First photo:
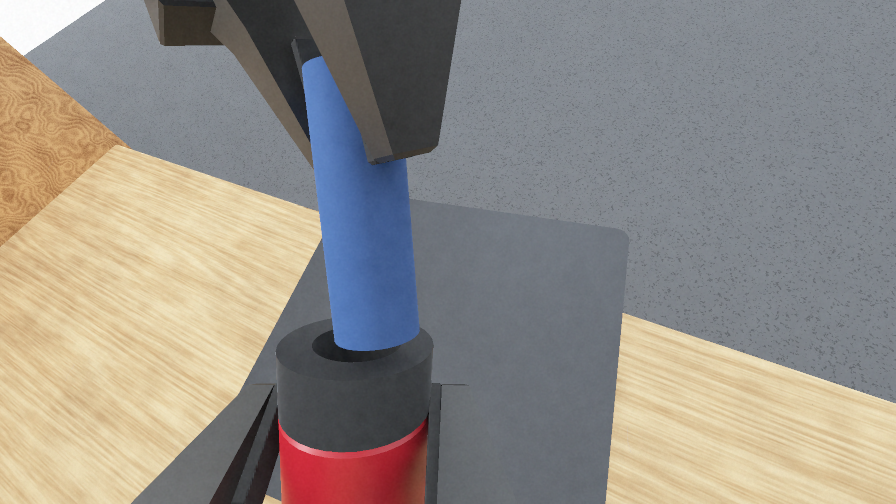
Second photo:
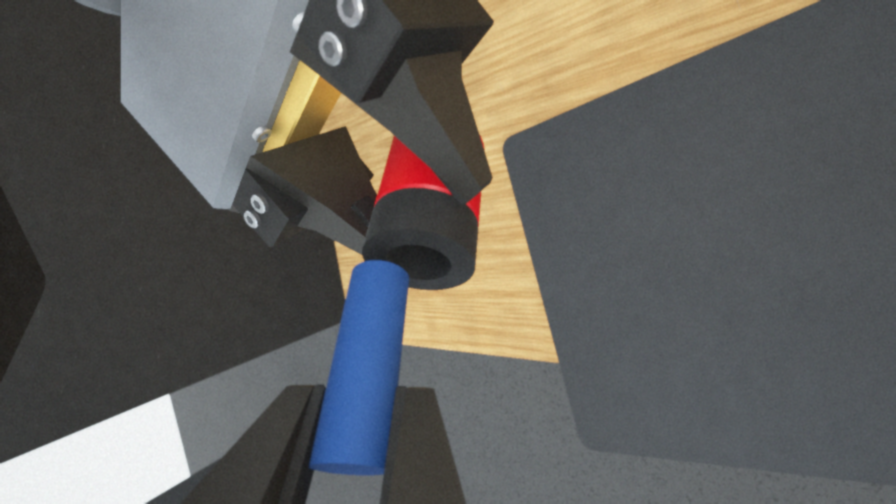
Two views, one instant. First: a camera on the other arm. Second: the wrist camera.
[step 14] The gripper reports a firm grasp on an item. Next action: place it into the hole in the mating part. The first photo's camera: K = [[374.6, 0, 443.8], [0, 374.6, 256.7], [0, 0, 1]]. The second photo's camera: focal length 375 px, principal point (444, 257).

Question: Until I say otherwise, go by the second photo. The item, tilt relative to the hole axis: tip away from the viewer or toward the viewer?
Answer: away
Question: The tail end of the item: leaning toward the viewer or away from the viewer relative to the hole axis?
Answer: toward
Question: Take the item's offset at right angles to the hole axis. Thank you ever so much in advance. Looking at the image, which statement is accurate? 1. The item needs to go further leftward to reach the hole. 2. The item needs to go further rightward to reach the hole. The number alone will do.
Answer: 2
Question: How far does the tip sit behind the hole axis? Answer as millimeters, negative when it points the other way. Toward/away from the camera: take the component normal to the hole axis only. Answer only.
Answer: 1.8
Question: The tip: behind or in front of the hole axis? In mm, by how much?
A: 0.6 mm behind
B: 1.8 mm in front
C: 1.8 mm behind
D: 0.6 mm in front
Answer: C
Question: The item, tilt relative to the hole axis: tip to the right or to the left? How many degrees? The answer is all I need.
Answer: 4° left
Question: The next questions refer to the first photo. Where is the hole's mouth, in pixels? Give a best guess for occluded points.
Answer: (358, 341)
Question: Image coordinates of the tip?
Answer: (377, 333)
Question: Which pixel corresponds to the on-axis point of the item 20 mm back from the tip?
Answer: (365, 209)
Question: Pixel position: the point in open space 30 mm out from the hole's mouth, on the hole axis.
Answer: (359, 174)
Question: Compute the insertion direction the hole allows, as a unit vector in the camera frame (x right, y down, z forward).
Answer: [-0.05, 0.98, 0.19]
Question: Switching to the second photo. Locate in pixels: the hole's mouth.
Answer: (418, 263)
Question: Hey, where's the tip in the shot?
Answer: (380, 277)
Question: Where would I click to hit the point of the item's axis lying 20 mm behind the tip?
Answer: (367, 358)
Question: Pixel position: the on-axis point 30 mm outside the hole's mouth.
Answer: (396, 391)
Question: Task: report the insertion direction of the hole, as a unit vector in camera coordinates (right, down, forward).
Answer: [0.11, -0.84, 0.53]
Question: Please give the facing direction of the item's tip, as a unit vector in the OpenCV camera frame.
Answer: [0.03, -0.80, 0.60]
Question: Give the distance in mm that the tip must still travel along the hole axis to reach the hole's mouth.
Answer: 4.8 mm
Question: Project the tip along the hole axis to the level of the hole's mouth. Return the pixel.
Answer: (384, 260)
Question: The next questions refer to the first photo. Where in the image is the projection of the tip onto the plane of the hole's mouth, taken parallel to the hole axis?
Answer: (377, 360)
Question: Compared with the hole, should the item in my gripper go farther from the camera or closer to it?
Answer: It should go farther from the camera.
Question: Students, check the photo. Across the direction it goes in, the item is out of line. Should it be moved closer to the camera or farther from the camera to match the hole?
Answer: Farther
